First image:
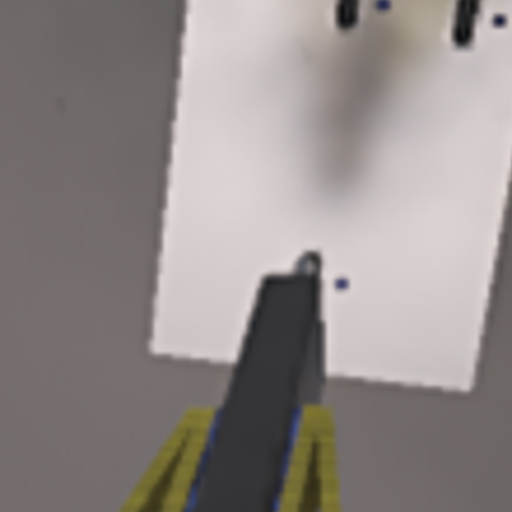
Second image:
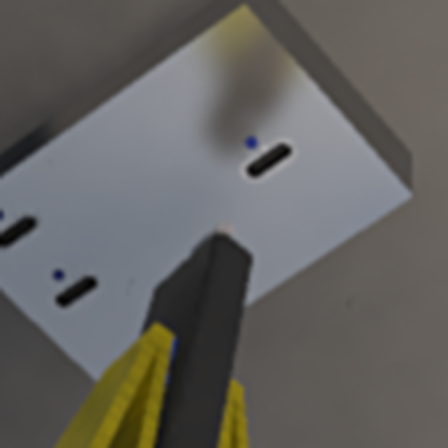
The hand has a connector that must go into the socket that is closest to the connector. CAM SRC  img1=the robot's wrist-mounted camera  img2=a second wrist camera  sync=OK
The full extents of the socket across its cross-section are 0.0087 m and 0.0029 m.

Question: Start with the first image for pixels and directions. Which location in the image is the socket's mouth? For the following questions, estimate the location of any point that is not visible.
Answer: (309, 279)
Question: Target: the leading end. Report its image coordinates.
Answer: (304, 284)
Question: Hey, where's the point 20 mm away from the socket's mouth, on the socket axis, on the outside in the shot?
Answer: (281, 395)
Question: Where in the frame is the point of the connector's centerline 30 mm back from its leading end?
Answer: (252, 493)
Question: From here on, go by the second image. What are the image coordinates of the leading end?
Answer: (212, 239)
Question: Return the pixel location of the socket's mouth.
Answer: (268, 160)
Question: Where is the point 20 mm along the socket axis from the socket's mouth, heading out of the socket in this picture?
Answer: (252, 246)
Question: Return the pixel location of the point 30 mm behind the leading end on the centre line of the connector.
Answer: (170, 407)
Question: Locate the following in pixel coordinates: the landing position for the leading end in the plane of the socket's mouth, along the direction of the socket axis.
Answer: (224, 188)
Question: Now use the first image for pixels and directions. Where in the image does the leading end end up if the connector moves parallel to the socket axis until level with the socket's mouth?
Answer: (319, 221)
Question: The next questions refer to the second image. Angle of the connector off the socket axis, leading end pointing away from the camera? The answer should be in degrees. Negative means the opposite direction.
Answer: 0
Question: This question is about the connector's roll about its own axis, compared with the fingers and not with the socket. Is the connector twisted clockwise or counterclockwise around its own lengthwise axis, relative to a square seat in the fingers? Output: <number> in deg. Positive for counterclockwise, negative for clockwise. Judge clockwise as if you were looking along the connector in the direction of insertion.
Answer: 0
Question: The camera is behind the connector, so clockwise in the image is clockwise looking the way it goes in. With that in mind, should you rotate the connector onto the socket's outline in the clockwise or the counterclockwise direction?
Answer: Rotate it in the clockwise direction.
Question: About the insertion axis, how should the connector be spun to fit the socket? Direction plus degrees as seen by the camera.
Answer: CW 9°
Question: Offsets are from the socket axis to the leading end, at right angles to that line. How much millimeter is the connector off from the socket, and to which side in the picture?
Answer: 5.9 mm to the left
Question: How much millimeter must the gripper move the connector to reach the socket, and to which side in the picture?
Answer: 5.9 mm to the right
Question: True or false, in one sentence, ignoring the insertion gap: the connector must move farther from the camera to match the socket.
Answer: False, it must not move farther from the camera.
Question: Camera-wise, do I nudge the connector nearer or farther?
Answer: nearer
